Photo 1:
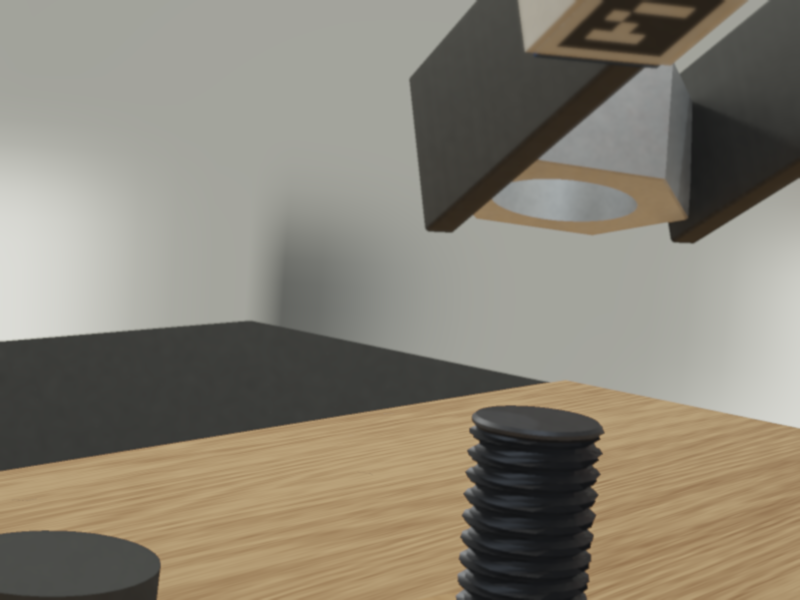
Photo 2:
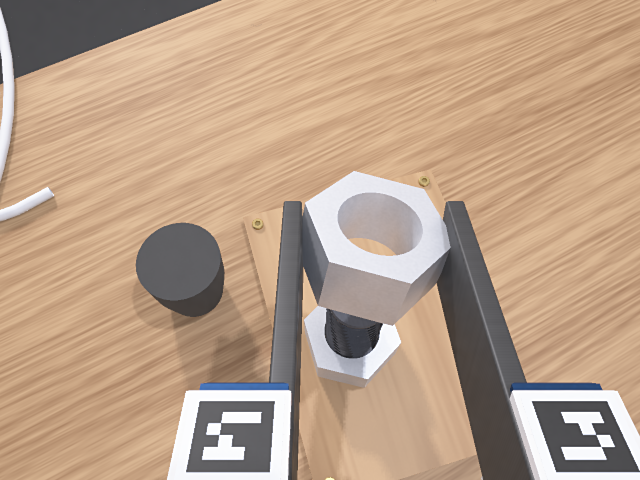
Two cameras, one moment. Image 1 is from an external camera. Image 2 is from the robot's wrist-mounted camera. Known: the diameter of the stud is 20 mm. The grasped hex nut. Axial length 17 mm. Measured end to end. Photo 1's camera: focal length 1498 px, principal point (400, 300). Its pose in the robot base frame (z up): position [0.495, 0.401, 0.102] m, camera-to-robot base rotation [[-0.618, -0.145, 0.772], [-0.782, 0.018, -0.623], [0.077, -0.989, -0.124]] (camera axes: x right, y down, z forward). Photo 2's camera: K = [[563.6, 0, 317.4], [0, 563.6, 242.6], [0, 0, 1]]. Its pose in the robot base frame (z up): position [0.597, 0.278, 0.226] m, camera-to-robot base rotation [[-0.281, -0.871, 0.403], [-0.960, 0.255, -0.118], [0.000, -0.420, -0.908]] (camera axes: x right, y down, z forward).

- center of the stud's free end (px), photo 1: (537, 418)
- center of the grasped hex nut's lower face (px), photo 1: (563, 201)
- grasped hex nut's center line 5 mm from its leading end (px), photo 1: (566, 167)
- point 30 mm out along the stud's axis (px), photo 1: (556, 213)
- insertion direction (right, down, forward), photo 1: [-0.08, 0.99, 0.12]
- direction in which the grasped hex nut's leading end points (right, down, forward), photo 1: [-0.10, 0.97, -0.21]
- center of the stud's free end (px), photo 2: (358, 298)
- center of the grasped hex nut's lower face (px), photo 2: (365, 267)
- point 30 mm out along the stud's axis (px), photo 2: (365, 260)
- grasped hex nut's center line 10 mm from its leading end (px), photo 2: (373, 242)
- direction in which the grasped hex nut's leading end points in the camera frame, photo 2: [-0.15, 0.66, 0.74]
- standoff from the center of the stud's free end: 32 mm
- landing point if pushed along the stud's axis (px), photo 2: (357, 306)
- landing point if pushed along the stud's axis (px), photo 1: (543, 422)
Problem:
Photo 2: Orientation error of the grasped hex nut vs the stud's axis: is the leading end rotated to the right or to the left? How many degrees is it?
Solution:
5° left
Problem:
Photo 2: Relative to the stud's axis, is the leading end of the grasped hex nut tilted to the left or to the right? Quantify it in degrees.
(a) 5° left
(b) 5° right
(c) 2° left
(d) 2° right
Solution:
a
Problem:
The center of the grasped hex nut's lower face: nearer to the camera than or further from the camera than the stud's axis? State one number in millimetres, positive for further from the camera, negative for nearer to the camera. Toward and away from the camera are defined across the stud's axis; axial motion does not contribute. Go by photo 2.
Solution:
-3
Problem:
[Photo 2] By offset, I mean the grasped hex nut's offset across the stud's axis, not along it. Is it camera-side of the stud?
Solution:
Yes.
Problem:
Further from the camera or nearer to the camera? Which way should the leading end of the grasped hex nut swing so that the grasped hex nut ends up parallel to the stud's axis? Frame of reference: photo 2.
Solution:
further
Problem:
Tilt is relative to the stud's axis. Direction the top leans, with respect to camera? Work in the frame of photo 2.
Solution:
Away from the camera.
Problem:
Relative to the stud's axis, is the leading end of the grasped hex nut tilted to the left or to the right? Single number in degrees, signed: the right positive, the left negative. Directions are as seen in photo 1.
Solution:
0
